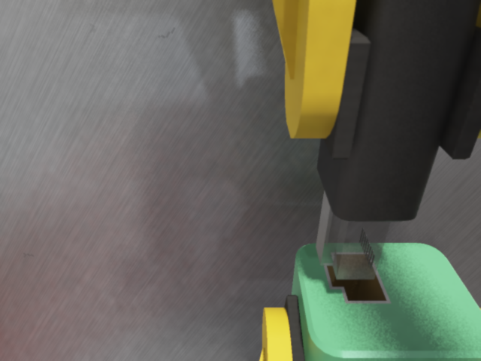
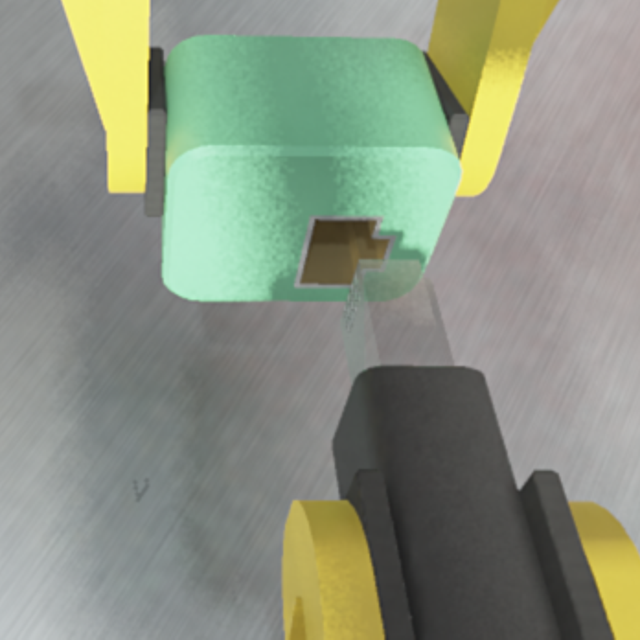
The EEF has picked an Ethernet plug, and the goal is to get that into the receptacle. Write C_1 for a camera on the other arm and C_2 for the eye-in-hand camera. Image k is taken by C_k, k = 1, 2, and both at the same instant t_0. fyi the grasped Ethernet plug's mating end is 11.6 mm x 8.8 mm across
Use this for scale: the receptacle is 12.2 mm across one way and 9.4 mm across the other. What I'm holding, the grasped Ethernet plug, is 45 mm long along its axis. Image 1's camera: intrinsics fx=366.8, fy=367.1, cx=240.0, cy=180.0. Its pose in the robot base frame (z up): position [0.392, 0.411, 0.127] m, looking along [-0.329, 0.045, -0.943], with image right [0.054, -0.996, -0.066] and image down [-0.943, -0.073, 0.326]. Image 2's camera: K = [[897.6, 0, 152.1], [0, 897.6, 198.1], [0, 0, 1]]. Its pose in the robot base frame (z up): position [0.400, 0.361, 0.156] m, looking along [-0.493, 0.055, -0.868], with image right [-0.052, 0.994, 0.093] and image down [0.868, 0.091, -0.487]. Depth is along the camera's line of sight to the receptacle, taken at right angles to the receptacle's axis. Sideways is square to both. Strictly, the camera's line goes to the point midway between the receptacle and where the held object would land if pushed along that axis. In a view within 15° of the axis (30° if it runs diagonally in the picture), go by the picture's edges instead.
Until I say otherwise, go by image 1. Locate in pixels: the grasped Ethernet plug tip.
(347, 257)
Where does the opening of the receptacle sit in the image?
(358, 276)
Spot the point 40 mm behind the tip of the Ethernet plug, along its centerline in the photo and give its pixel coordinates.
(395, 31)
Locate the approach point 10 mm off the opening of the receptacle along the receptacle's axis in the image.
(367, 238)
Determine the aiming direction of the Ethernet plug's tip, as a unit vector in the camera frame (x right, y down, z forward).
[0.00, 0.85, 0.53]
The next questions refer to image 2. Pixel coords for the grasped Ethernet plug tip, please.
(377, 290)
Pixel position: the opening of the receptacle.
(336, 253)
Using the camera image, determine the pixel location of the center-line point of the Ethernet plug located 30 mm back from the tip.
(434, 554)
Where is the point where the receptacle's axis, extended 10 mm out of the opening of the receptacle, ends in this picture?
(349, 322)
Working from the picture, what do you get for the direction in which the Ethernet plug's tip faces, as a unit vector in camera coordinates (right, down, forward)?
[0.00, -0.74, 0.68]
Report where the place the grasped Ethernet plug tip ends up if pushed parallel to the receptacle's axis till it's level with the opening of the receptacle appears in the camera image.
(368, 247)
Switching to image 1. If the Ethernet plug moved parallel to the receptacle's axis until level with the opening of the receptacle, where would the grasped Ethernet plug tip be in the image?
(342, 280)
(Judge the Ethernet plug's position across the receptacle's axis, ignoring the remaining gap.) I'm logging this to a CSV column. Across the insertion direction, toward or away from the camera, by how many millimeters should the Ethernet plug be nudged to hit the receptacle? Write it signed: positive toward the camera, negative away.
-2
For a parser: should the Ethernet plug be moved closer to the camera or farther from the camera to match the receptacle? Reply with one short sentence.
It should be moved farther from the camera.
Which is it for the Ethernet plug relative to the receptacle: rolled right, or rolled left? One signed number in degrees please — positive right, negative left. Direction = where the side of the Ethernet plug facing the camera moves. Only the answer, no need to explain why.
0
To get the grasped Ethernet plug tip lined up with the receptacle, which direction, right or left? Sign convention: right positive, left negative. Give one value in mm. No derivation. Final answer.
3
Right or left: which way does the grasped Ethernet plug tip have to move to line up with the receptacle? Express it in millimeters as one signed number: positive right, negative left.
3
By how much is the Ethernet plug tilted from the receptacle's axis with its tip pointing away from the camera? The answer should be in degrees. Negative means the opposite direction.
0
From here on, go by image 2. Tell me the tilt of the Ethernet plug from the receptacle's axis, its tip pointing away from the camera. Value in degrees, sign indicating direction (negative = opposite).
0
